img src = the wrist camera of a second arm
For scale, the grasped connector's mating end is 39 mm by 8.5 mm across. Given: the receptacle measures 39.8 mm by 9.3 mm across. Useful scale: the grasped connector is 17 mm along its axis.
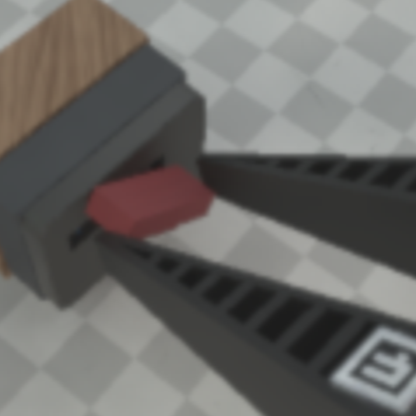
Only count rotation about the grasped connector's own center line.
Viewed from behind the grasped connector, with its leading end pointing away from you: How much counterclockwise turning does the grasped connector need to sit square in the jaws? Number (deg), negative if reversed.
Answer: 26
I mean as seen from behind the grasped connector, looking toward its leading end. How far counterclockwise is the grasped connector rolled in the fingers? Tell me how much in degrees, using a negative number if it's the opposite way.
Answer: -26
